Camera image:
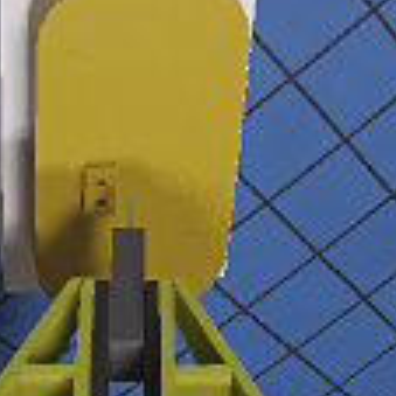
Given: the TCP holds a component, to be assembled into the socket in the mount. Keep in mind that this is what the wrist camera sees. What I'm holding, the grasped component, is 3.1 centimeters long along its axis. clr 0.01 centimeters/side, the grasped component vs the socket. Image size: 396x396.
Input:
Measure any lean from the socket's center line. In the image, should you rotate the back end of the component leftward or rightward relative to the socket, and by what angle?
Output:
Rightward, 13°

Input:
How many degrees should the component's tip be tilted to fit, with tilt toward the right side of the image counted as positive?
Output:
-13°

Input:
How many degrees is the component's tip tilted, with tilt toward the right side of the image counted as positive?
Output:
13°

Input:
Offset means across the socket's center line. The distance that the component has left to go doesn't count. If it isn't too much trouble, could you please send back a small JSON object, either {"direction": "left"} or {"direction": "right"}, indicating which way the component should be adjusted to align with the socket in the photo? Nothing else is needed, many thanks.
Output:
{"direction": "left"}

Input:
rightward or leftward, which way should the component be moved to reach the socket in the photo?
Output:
leftward

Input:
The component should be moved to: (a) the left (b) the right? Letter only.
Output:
a

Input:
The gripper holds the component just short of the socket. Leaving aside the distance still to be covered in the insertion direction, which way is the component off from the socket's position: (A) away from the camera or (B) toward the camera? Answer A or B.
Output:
B

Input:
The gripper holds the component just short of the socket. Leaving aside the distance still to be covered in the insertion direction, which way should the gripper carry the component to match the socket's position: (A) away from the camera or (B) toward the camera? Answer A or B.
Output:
A

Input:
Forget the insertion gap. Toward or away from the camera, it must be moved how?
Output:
Away from the camera

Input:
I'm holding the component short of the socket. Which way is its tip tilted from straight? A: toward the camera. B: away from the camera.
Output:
A

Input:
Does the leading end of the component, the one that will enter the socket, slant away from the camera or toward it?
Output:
toward
